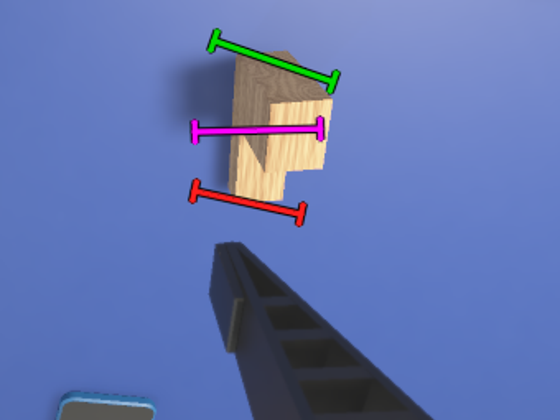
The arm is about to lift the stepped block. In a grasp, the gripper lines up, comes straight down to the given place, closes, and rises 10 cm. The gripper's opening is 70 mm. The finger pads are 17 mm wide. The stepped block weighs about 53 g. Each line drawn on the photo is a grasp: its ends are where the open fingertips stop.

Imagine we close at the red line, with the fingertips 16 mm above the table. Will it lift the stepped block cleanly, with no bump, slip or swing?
No
